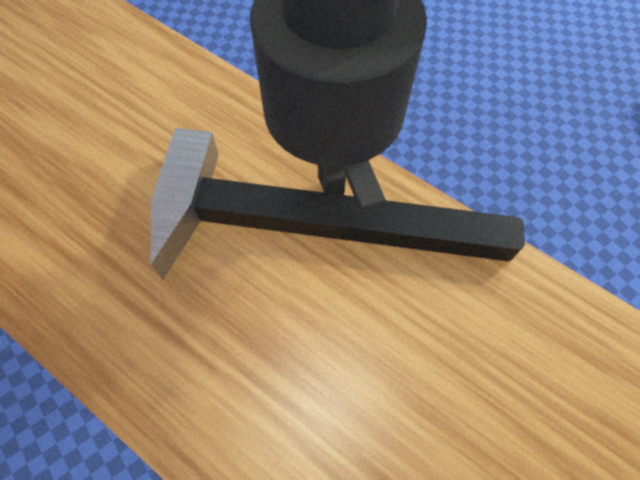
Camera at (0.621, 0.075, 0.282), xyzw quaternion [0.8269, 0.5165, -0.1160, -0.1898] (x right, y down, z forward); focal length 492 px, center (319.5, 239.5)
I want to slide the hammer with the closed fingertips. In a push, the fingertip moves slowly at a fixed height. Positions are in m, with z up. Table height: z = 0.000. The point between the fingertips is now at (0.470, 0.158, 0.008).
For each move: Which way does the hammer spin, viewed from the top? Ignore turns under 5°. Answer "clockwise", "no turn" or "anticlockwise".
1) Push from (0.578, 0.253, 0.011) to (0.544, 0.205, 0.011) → no turn
